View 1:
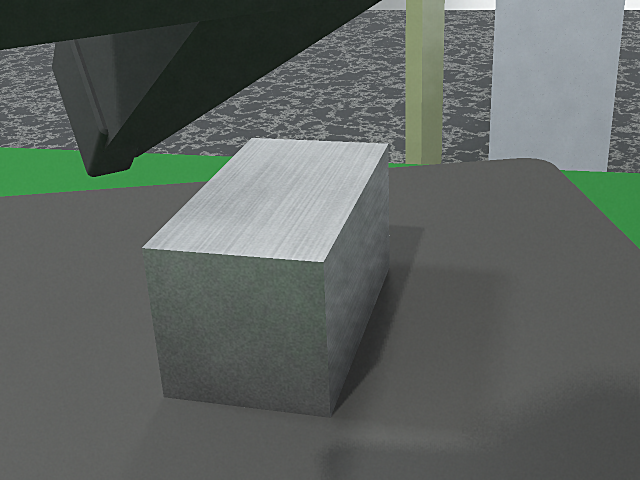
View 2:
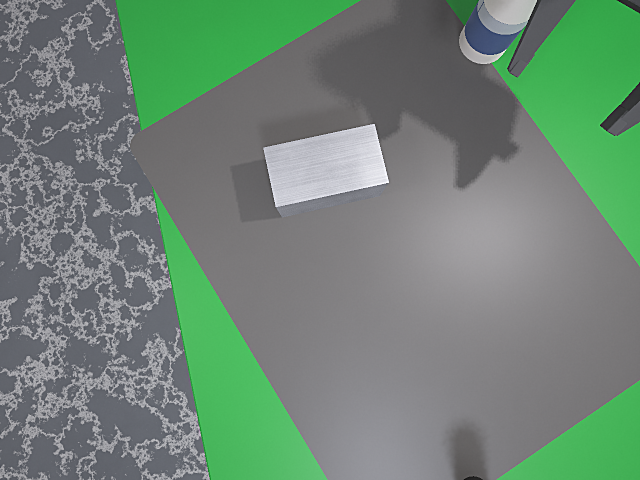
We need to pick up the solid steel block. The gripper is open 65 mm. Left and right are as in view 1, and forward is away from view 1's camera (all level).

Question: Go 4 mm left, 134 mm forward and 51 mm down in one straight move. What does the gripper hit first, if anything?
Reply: Nothing
